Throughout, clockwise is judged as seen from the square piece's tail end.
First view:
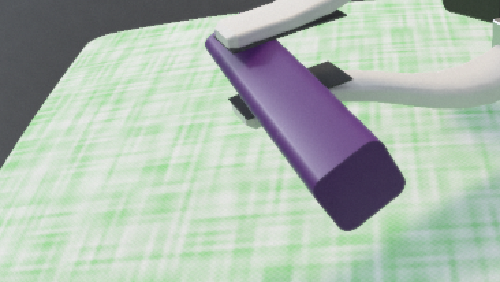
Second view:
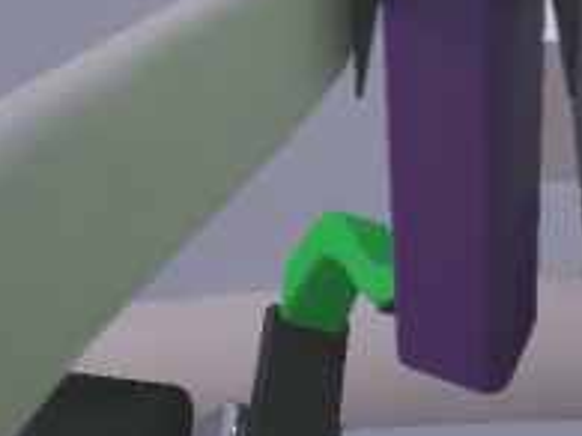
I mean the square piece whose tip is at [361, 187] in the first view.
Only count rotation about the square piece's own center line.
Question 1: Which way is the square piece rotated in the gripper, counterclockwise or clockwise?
Clockwise
